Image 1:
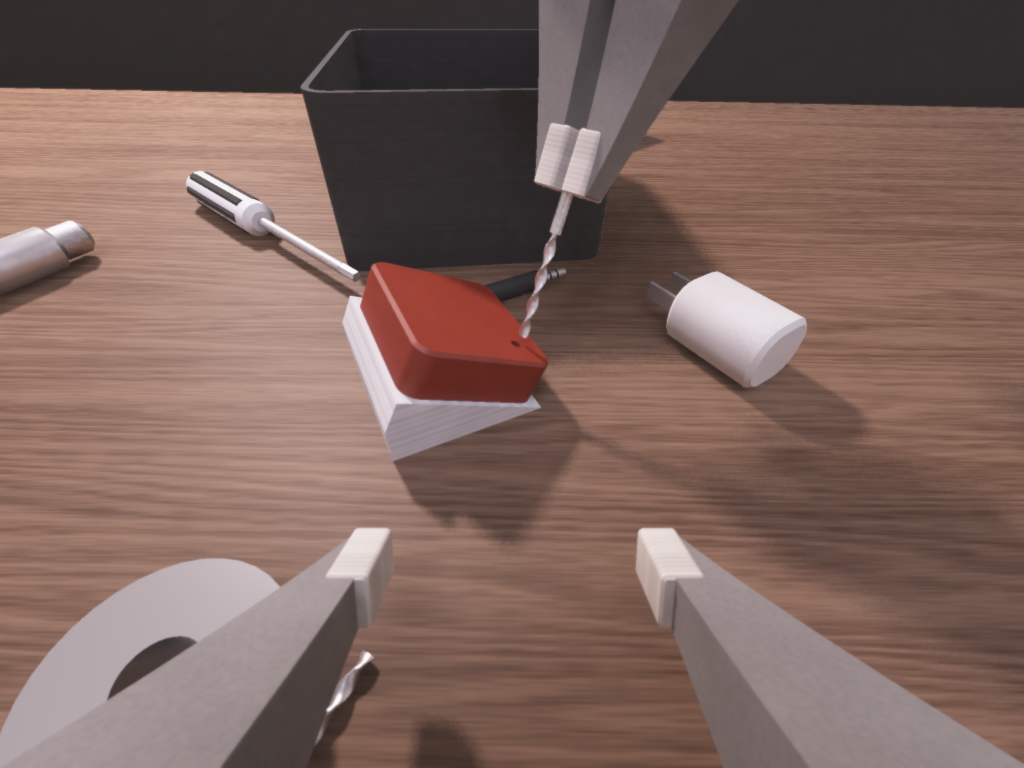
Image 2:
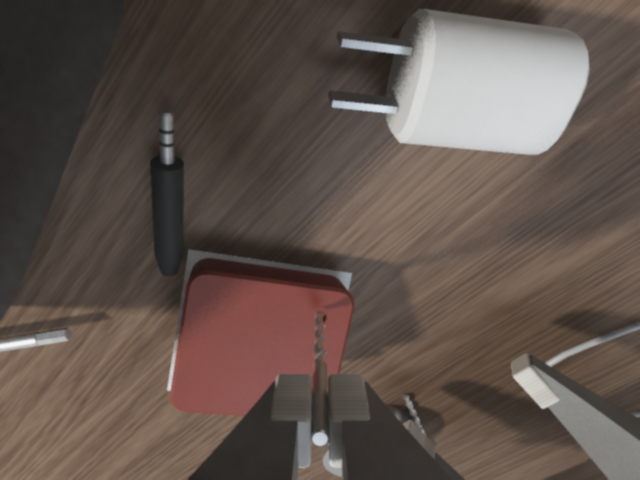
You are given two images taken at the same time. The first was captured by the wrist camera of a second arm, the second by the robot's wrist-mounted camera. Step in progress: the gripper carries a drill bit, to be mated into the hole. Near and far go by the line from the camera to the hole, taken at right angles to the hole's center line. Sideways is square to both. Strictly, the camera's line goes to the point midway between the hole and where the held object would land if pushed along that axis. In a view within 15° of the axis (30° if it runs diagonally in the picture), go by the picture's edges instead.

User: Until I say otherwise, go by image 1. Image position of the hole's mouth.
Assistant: (516, 344)
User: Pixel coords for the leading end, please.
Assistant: (522, 336)
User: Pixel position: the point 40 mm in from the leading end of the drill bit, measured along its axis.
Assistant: (564, 202)
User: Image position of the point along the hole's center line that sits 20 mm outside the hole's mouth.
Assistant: (545, 286)
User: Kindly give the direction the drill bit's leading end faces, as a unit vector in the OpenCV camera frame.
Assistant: [-0.28, 0.88, 0.38]
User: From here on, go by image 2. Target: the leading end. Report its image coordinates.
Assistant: (320, 313)
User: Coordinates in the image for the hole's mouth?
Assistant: (321, 317)
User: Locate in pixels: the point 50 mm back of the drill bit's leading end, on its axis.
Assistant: (320, 415)
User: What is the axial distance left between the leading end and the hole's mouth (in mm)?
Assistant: 2 mm
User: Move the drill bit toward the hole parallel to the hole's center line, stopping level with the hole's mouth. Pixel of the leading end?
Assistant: (318, 310)
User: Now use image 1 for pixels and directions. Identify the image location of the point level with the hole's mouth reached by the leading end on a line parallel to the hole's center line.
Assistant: (519, 342)
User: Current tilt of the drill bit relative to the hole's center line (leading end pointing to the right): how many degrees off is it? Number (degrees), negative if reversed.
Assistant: 9
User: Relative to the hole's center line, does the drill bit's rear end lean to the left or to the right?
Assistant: left
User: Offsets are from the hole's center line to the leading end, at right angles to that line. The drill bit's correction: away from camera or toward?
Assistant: Toward the camera.
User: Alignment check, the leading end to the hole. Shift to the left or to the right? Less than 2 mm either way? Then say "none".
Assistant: none
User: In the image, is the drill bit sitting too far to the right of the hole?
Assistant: Yes
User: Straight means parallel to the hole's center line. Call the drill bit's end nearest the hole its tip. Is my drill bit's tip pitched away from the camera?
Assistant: No.
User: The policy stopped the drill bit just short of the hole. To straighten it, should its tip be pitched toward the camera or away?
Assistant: Its tip should be pitched away from the camera.
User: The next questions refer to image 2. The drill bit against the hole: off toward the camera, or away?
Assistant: toward the camera
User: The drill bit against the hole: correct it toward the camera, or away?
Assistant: away
